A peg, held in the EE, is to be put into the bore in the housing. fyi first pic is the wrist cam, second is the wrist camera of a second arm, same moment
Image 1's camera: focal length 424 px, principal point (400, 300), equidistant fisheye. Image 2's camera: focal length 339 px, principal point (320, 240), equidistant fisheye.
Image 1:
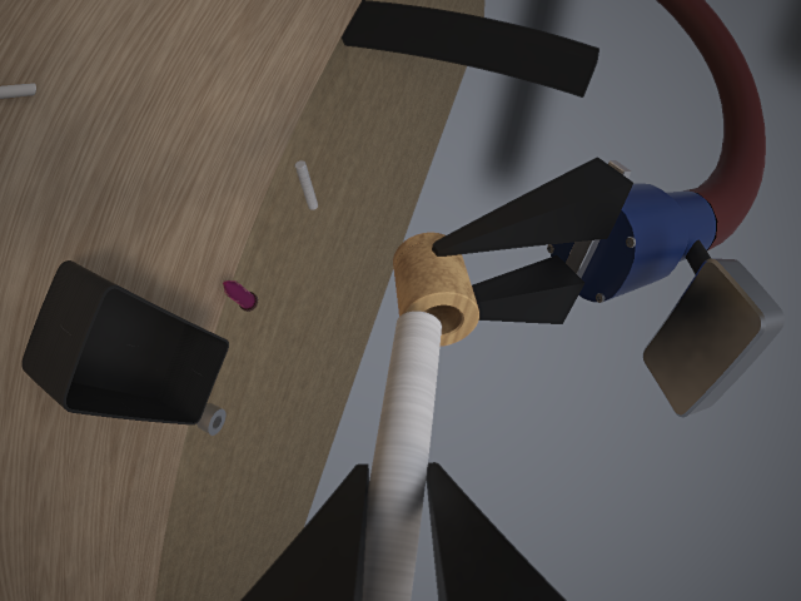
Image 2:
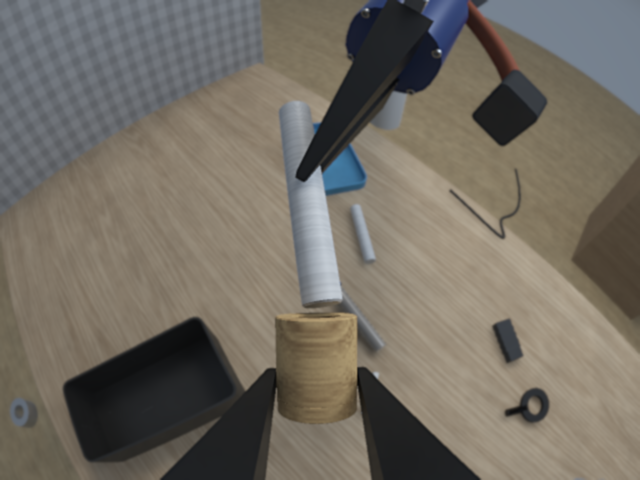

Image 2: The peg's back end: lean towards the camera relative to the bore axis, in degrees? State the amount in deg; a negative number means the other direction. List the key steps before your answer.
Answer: If it were straight, the peg would be seen about 86° from end-on
It's seen about 98° from end-on
Its back end leans 98 - 86 = 12° further from the camera, so its tip points nearer to the camera
Answer: -12

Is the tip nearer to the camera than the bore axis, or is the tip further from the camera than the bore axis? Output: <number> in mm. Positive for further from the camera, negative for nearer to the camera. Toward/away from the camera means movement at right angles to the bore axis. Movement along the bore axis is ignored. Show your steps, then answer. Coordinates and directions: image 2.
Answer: Image 2: tip at (322, 305), bore at (316, 315)
Image 1: tip at (419, 323), bore at (440, 322)
Let g be the gap along the axis, d the offset away from image 2's camera, and s the offset to the right in image 2
s ≈ 2.2 mm
In image 2 it looks 3.8 mm out along the axis: 1.0 g + 0.09 d = 3.8
In image 1 it looks -6.7 mm across the axis (right is positive): -0.94 d + 0.34 s = -6.7
Solving: g = 3.1 mm, d = 7.9 mm
Answer: 7.9

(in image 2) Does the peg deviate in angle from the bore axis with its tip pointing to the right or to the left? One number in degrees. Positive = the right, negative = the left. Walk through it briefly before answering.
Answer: Tip at (322, 305)
50 mm back along its center line: (304, 179)
If it were straight, that would be at (320, 167)
The difference has a component of 17.2 px to the left
At about 2.61 px/mm, that's 17.2 / 2.61 = 6.6 mm
Its back end leans asin(6.6 / 50) = 8° that way, so its tip points to the right
Answer: 8
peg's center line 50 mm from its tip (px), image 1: (398, 477)
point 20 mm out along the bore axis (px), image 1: (450, 370)
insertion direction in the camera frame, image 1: [-0.09, -0.70, 0.71]
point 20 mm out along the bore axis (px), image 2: (315, 254)
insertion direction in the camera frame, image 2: [0.01, 0.99, -0.13]
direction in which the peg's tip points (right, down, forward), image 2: [0.14, 0.94, -0.32]
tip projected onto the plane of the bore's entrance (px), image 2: (322, 313)
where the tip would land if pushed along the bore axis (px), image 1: (418, 316)

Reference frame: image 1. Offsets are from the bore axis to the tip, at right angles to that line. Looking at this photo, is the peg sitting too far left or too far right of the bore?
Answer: It's sitting too far left.
